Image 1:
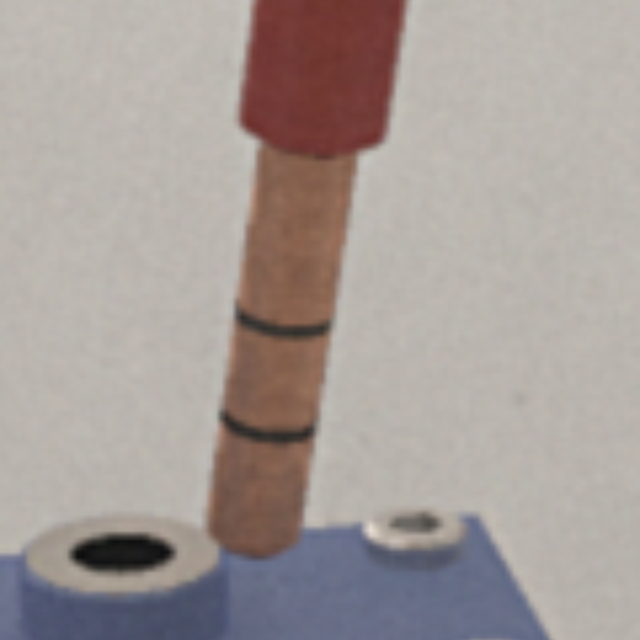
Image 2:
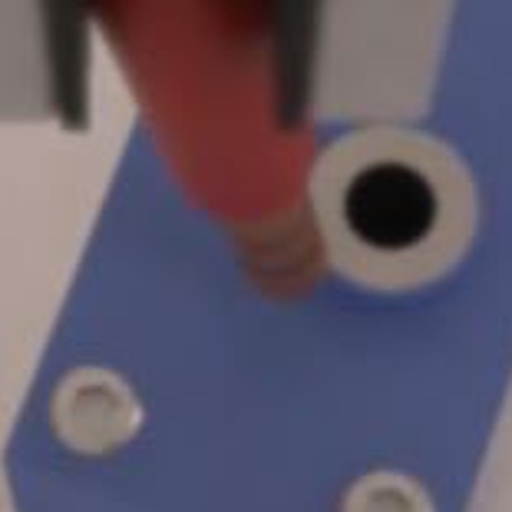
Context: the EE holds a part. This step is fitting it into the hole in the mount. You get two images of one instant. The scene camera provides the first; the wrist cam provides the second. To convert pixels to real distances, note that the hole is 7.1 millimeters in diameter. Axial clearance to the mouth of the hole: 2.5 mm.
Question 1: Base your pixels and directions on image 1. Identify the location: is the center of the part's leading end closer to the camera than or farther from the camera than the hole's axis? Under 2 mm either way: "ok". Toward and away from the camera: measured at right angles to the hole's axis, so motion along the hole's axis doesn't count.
Closer

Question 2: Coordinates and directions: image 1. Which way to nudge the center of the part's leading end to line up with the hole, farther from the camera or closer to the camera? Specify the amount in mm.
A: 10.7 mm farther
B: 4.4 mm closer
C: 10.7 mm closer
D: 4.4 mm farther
D

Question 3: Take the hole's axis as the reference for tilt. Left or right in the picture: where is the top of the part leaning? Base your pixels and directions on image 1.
Right

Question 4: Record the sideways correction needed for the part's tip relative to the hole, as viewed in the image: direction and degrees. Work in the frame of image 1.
Right, 8°

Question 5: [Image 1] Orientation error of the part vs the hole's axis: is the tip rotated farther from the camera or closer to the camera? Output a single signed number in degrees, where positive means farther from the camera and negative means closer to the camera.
+4

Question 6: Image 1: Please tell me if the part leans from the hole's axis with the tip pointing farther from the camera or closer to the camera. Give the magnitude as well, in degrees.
4° farther

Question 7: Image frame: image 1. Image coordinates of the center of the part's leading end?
[250, 543]

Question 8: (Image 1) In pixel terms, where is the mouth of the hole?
[122, 553]

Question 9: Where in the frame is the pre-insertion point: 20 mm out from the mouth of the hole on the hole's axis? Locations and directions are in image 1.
[114, 276]

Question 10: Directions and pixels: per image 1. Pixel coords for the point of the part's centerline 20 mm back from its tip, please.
[290, 268]

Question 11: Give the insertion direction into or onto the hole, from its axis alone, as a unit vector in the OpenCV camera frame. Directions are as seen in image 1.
[0.09, 0.91, 0.41]

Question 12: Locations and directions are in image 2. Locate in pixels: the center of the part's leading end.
[285, 262]

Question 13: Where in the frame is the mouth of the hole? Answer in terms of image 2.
[390, 206]

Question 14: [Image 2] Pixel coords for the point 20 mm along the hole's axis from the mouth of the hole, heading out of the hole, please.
[412, 102]

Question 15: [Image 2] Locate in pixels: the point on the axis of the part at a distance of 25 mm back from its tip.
[250, 169]

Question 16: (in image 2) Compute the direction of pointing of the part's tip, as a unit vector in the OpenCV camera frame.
[0.15, 0.21, 0.97]

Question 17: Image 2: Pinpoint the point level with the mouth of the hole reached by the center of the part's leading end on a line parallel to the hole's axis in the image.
[284, 273]

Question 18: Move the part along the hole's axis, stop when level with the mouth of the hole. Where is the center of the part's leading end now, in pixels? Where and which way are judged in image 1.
[251, 577]
